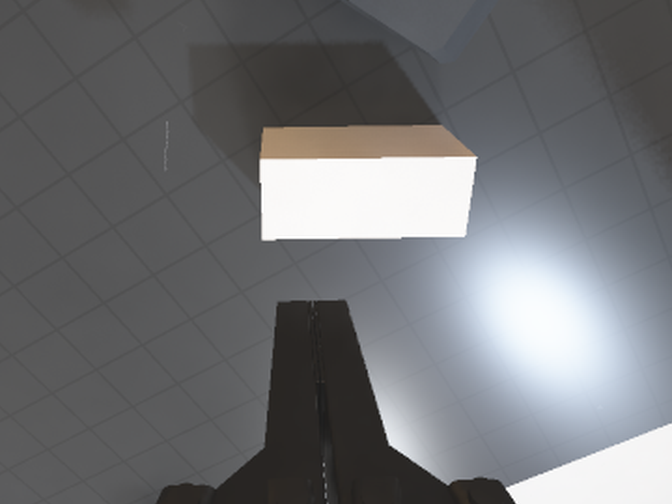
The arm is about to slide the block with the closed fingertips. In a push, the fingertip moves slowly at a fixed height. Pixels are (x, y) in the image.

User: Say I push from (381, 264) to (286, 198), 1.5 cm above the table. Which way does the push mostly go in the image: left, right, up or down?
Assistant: left

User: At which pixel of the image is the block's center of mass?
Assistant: (357, 178)

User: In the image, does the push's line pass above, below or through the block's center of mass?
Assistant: Below it

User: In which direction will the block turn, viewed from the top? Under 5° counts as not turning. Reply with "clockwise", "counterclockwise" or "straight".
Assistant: clockwise
